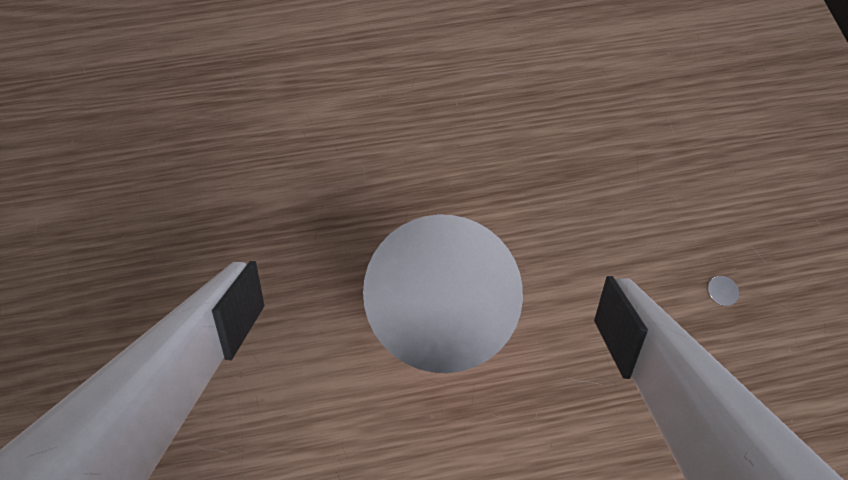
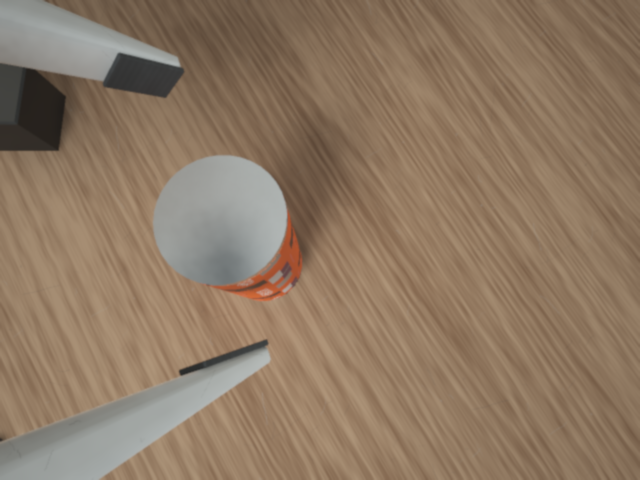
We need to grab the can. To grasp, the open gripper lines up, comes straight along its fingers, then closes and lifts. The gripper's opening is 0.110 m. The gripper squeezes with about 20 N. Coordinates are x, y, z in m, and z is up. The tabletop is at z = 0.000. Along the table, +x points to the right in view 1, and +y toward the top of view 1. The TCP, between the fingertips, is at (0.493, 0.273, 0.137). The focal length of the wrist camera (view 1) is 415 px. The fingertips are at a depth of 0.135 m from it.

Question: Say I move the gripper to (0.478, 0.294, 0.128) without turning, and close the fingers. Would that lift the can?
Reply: Yes

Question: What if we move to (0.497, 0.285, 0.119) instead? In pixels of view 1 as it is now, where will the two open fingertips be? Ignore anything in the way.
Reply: (293, 261) and (587, 273)

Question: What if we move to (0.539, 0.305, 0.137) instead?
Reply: (402, 191) and (721, 204)

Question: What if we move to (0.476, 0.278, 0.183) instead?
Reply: (110, 223) and (601, 243)

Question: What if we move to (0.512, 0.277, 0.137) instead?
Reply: (320, 270) and (657, 284)

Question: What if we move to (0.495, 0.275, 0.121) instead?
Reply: (284, 287) and (587, 300)

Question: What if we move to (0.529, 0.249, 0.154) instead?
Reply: (357, 358) and (767, 377)

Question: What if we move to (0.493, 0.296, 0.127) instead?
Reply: (278, 226) and (579, 239)
